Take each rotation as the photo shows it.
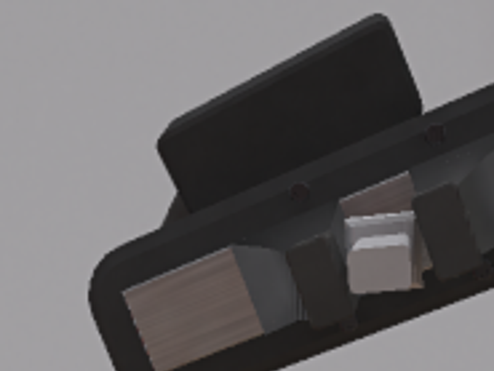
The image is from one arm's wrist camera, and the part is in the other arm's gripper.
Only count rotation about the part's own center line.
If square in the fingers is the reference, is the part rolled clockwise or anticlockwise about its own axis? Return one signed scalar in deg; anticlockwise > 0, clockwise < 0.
-16
